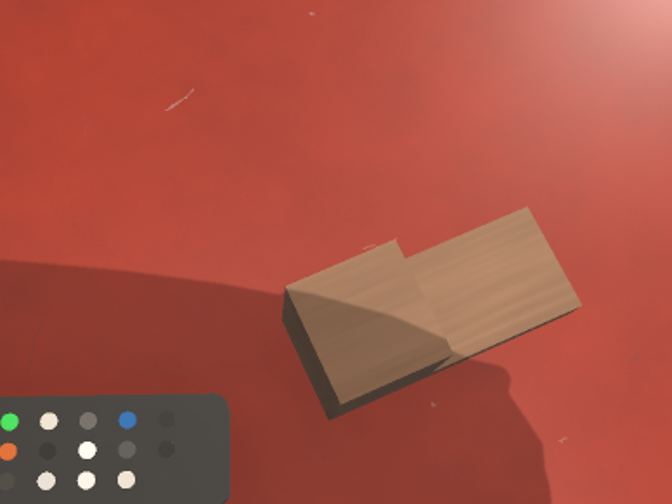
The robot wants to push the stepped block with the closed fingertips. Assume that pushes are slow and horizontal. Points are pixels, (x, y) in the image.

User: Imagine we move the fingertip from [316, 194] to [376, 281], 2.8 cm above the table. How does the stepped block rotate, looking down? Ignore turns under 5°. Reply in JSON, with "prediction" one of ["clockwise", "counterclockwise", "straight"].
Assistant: {"prediction": "straight"}
